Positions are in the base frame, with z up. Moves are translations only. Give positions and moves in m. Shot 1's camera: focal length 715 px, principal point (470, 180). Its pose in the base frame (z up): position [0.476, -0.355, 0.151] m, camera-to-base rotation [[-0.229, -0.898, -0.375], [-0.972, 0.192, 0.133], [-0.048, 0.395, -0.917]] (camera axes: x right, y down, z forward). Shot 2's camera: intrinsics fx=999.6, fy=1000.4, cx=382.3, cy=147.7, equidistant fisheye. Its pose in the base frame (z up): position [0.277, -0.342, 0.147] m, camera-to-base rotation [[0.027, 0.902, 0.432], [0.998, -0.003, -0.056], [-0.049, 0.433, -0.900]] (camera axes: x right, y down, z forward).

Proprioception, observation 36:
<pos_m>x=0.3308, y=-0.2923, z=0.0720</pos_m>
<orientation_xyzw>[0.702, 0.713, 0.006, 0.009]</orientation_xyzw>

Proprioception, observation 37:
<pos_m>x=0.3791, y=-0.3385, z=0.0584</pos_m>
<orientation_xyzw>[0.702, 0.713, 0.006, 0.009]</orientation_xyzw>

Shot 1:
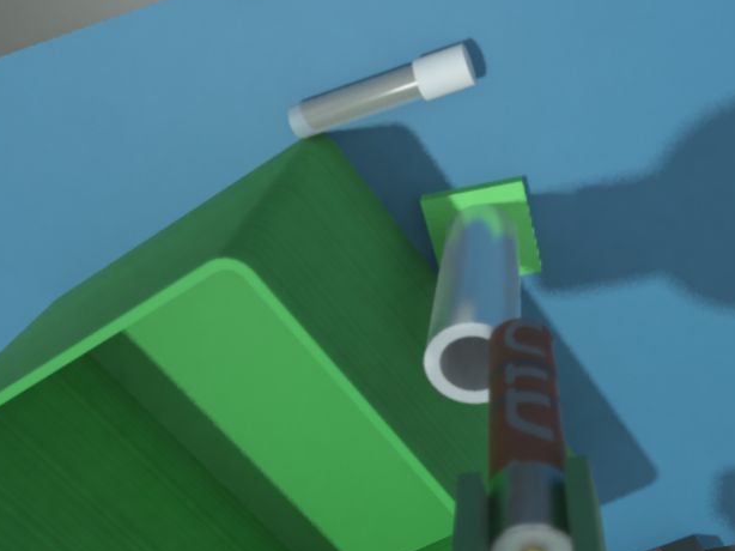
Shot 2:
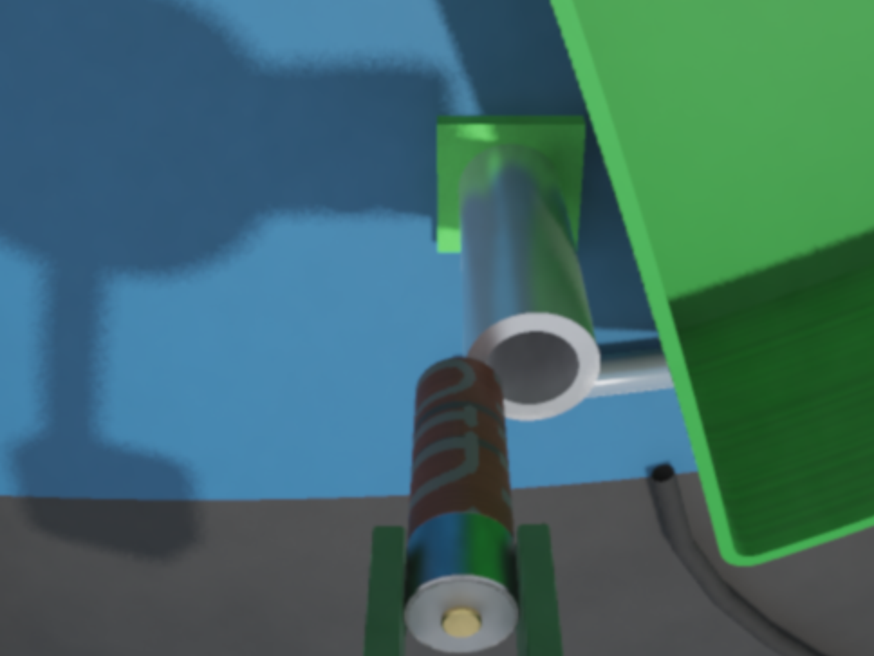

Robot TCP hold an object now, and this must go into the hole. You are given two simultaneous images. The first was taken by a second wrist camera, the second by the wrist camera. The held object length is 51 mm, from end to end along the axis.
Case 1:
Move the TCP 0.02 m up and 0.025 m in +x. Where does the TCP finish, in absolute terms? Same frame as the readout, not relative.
x=0.4041, y=-0.3385, z=0.0784
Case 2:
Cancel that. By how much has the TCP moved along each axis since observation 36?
x=0.0483, y=-0.0462, z=-0.0136
